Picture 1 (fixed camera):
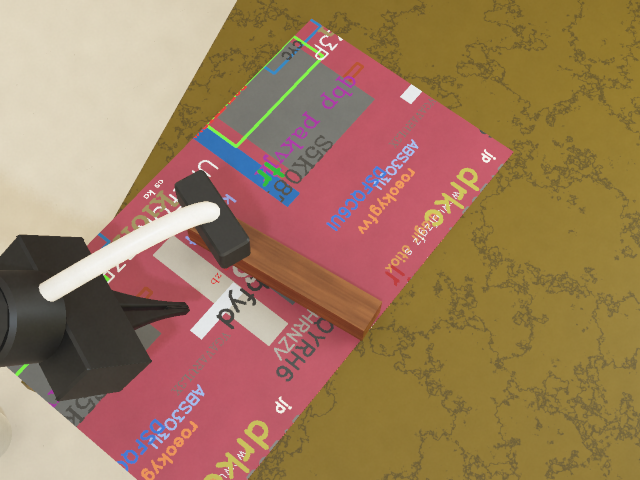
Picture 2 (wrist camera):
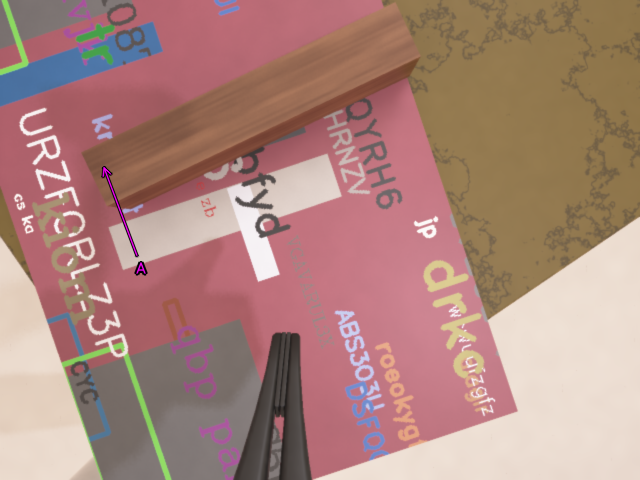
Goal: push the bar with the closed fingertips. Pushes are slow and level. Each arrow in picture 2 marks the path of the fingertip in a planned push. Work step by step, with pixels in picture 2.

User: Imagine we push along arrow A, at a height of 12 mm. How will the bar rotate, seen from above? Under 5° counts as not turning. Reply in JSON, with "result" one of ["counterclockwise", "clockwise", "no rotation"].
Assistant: Center of mass: (254, 112)
Path: (136, 255) to (104, 167)
Looking along the push, its line passes 98 mm left of the center of mass.
Pushing on the left turns it clockwise.
Answer: {"result": "clockwise"}
